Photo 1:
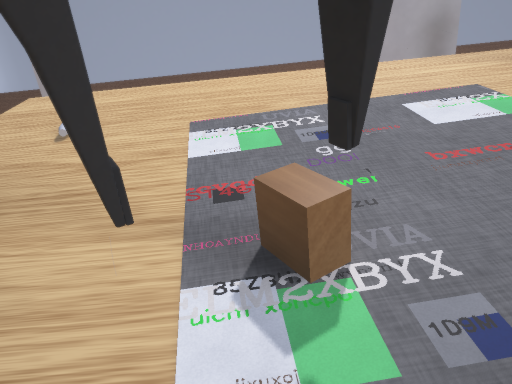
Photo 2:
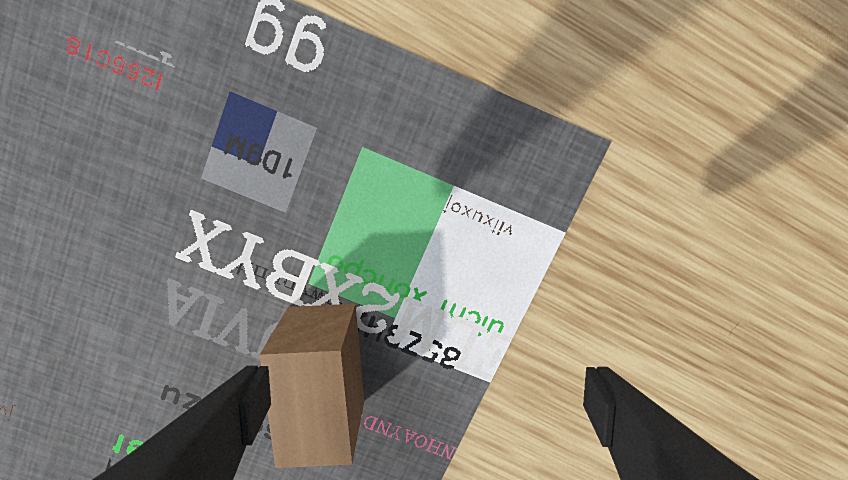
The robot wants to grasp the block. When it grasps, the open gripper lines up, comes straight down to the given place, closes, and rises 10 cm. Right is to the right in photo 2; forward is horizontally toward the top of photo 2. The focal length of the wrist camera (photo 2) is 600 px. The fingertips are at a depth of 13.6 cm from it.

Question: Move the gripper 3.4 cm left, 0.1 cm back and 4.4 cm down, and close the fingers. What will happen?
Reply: It's held firmly, and lifts cleanly.

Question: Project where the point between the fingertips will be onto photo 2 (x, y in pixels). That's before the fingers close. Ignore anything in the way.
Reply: [313, 315]

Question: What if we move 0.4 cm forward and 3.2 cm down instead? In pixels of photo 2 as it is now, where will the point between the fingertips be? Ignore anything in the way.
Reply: [428, 313]
